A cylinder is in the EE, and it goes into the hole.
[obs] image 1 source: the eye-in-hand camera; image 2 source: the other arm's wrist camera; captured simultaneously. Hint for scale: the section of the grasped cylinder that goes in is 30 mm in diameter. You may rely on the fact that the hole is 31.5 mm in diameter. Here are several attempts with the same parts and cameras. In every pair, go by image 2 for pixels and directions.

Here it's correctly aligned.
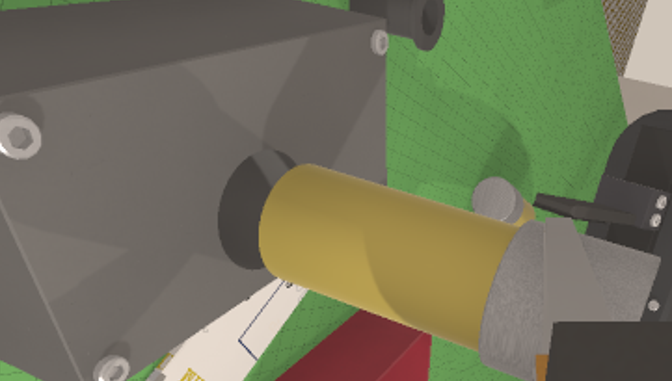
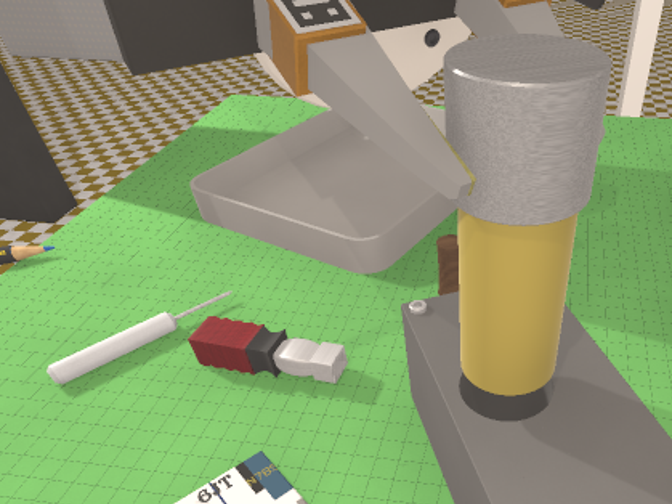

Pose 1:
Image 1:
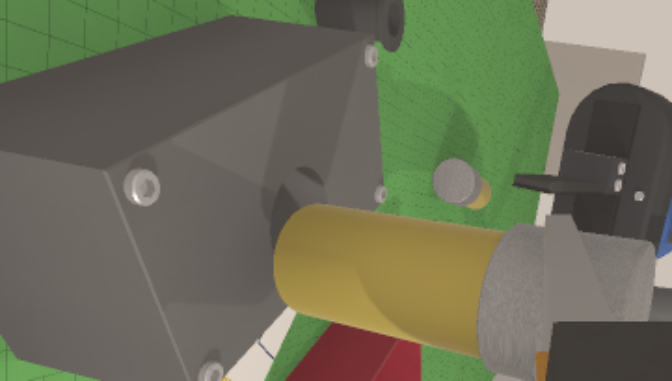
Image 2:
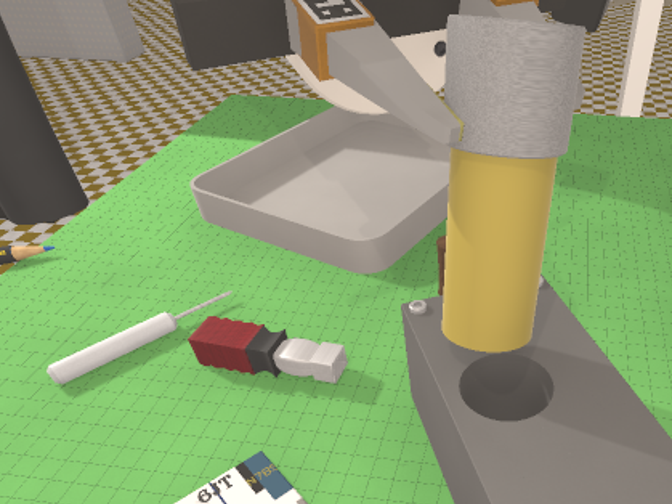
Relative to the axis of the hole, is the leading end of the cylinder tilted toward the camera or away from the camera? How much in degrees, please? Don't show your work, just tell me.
Toward, 13°
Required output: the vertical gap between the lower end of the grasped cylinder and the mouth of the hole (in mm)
12.4 mm

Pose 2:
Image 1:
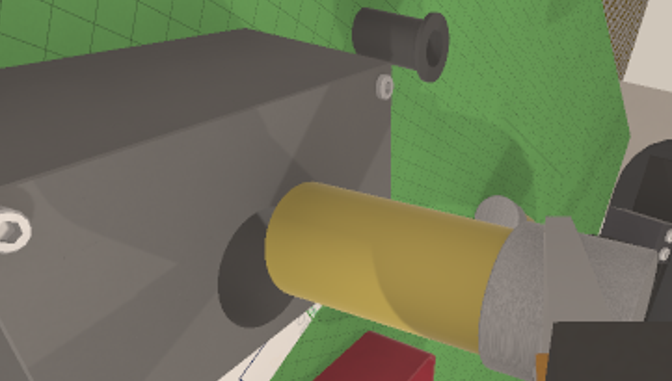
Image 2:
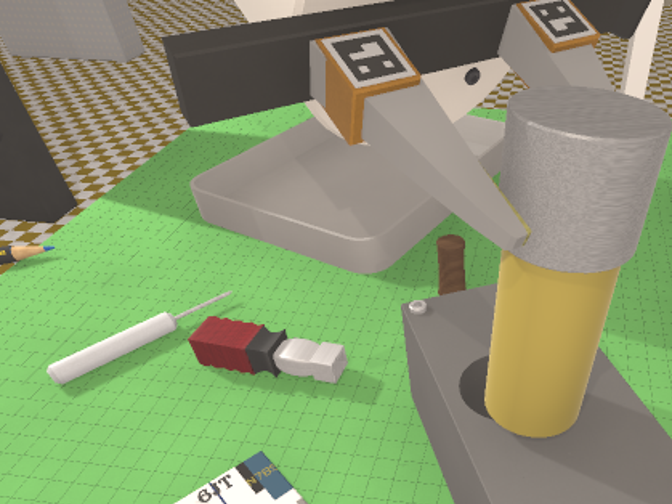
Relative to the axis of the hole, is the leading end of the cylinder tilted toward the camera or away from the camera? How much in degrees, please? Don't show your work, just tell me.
Toward, 3°
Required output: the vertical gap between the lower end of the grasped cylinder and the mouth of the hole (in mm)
3.1 mm

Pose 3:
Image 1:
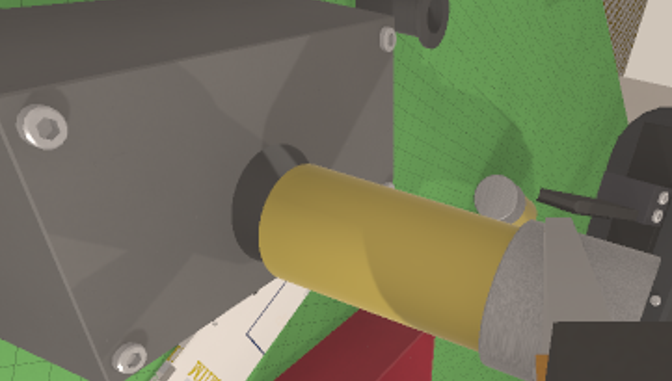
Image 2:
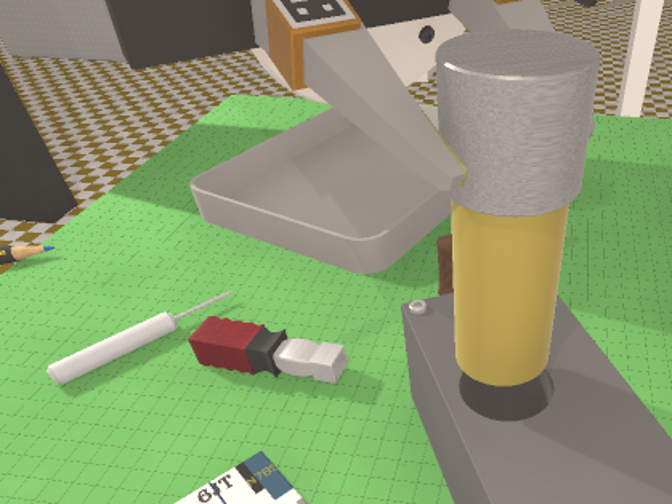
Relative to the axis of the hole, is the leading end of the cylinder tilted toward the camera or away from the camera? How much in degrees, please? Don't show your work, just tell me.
0°
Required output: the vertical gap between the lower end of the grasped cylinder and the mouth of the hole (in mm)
11.0 mm

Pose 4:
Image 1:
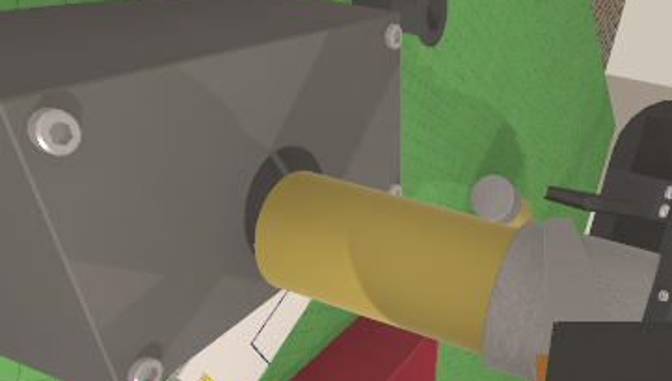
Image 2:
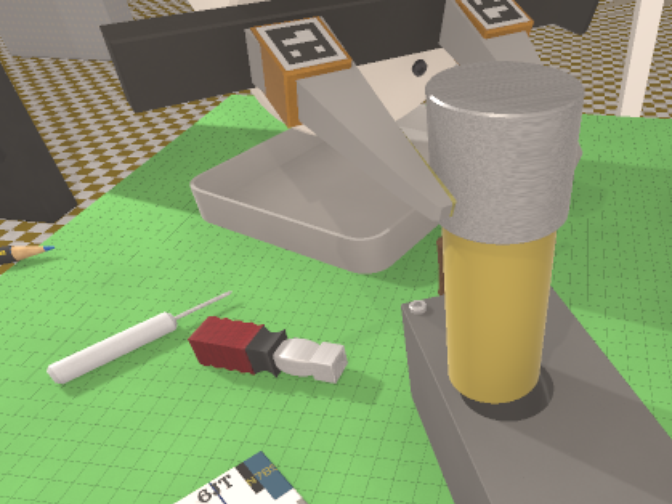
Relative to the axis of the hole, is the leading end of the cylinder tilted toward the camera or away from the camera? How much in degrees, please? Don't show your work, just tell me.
0°
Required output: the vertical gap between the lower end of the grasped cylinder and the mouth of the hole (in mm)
4.8 mm

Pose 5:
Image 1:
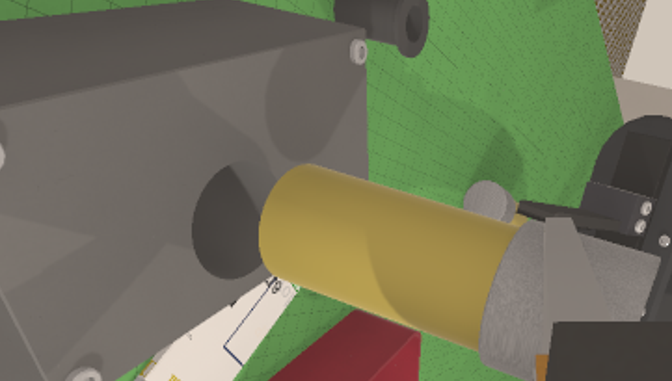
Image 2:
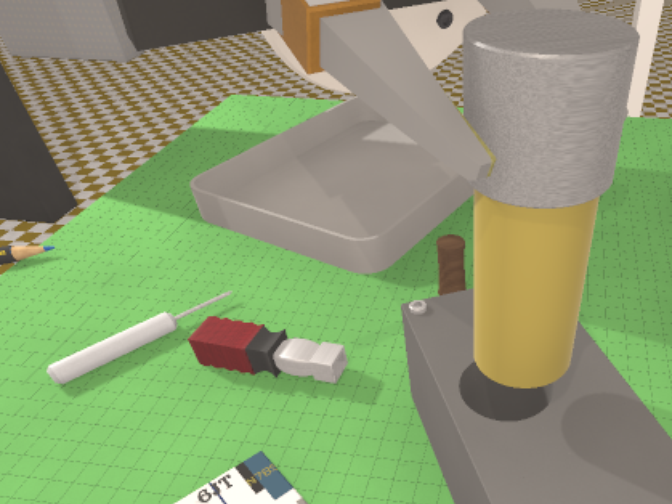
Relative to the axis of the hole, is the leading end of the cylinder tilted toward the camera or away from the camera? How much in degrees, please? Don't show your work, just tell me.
0°
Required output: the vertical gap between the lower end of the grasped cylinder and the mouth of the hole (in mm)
16.3 mm
